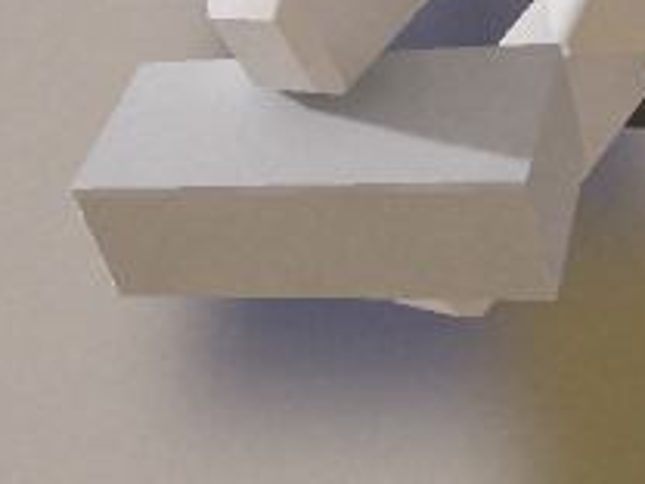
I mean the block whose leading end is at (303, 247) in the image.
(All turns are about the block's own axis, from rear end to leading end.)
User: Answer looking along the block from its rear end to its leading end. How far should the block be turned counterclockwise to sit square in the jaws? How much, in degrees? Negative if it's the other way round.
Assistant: -14
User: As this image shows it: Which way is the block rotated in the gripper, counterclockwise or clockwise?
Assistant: Clockwise
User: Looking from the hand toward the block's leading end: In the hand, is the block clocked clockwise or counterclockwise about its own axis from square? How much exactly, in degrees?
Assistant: 14 deg counterclockwise
